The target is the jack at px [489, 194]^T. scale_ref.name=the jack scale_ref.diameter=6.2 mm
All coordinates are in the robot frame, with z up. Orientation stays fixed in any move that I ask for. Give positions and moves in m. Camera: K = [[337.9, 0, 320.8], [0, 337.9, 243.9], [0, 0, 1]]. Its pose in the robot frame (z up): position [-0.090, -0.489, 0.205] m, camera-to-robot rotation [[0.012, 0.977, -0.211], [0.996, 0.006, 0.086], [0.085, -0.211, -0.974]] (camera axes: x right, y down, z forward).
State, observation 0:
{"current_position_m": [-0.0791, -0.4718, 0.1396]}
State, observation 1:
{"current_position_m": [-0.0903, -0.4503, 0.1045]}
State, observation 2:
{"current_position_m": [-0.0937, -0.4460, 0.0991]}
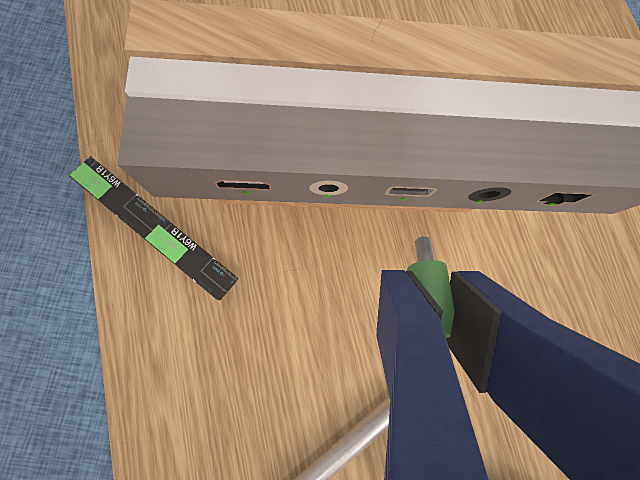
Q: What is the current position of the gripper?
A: [-0.0937, -0.4460, 0.0991]
